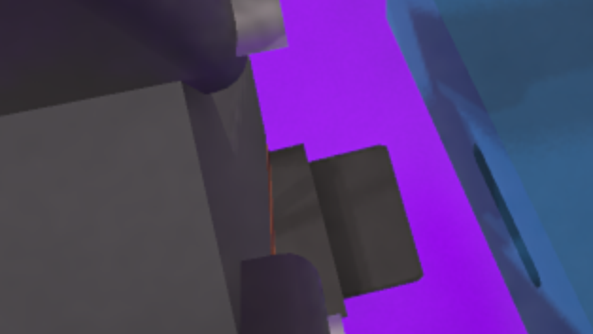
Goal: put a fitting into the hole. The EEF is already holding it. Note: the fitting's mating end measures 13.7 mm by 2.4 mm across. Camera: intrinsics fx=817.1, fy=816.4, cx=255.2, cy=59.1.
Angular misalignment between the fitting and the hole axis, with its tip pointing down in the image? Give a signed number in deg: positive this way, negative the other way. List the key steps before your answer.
Tip at (404, 210)
10 mm back along its center line: (305, 234)
If it were straight, that would be at (308, 243)
The difference has a component of 9.8 px up in the image
At about 10.36 px/mm, that's 9.8 / 10.36 = 0.9 mm
Its back end leans asin(0.9 / 10) = 5° that way, so its tip points down in the image
Answer: 5

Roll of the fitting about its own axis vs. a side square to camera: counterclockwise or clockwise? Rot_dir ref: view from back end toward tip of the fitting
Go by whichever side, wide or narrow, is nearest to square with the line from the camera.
counterclockwise

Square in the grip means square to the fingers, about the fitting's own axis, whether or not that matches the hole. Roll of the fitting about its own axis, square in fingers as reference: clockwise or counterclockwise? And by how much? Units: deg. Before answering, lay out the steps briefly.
Across its tip, its midline runs from (386, 146) to (423, 276)
Square in the fingers, that would run from (390, 148) to (417, 270)
So it's rolled about 28° counterclockwise
Answer: counterclockwise, 28°

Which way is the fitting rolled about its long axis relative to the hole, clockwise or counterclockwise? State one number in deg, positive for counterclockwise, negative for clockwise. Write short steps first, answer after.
Across its tip, its midline runs from (386, 146) to (423, 276)
Matched to the hole, that would run from (385, 149) to (424, 275)
So it's rolled about 8° clockwise
Answer: -8

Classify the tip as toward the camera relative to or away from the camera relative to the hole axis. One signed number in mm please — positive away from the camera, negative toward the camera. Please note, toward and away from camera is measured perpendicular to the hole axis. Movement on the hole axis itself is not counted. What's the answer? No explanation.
-4.5

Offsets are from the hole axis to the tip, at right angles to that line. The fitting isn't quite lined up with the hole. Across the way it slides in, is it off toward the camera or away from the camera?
toward
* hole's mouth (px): (505, 213)
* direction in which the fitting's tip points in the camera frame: [0.97, -0.24, -0.01]
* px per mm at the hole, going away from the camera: 2.2
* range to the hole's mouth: 9.0 cm

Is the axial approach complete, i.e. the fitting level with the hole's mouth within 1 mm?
no
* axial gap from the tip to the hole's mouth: 10.1 mm
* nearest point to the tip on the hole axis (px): (412, 246)
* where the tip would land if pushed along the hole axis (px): (500, 176)
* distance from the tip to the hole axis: 5.8 mm
